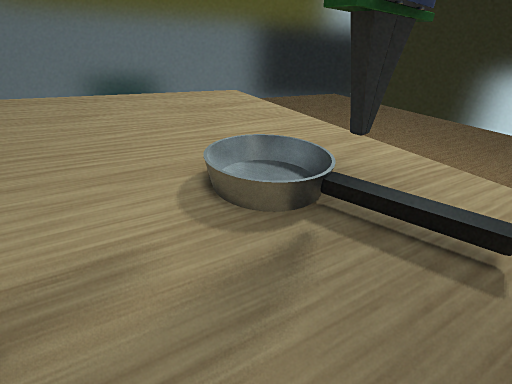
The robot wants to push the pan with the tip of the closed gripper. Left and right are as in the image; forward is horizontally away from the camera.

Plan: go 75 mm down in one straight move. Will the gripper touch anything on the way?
Yes.
